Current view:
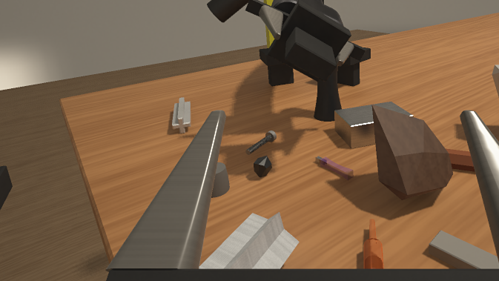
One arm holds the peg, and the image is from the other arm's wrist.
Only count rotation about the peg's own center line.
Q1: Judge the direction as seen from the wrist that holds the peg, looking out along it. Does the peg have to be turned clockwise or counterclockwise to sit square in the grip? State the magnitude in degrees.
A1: Clockwise, 6.5 degrees
